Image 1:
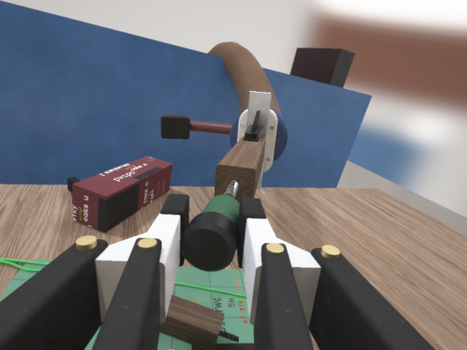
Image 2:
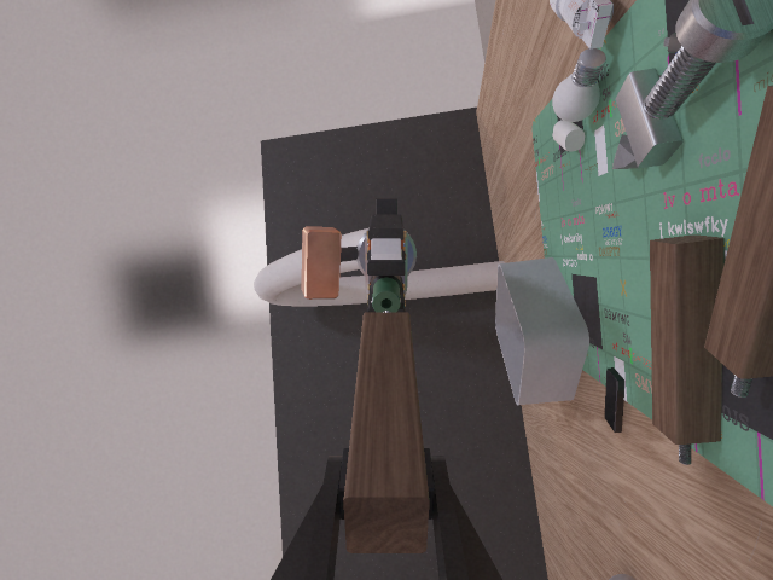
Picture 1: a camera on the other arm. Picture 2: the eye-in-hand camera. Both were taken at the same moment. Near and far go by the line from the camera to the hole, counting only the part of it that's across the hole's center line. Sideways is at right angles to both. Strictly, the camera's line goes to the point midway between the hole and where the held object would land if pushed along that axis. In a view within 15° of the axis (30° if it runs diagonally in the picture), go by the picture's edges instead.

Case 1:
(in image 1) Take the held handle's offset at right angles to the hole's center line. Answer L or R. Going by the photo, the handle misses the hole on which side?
L

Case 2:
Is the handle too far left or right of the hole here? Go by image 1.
left
